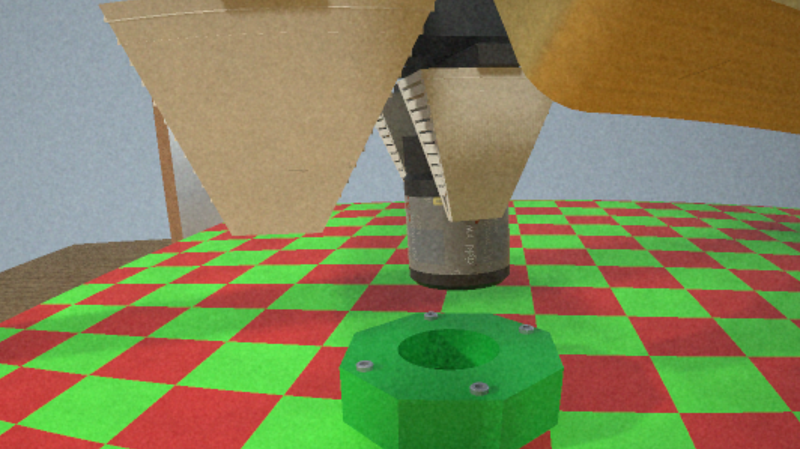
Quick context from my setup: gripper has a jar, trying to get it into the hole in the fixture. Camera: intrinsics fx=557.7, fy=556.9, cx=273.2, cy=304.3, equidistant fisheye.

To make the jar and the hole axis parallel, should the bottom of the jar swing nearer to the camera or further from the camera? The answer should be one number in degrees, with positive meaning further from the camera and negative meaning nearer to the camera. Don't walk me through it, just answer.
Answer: 2
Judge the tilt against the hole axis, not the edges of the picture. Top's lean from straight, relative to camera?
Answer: 2° away from the camera.
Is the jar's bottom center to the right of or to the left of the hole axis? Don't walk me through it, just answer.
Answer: Right
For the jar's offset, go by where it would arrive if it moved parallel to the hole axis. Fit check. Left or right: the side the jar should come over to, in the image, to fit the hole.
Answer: Left
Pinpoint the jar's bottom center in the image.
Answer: [460, 278]
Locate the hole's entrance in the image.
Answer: [448, 347]
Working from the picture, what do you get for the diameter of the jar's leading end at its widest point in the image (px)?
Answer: 88 px
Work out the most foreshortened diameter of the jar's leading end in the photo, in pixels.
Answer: 22 px
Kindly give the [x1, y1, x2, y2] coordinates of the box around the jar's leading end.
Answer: [415, 268, 504, 290]
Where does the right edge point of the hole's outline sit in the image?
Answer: [499, 347]
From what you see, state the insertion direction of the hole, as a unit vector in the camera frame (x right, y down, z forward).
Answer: [0.11, 0.95, 0.30]
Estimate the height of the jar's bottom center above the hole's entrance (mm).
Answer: 25.3 mm
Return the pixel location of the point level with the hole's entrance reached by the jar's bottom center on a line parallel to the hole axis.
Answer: [460, 346]
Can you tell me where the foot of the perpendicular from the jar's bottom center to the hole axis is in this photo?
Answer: [448, 279]
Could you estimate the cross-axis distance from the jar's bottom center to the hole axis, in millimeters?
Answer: 4.3 mm
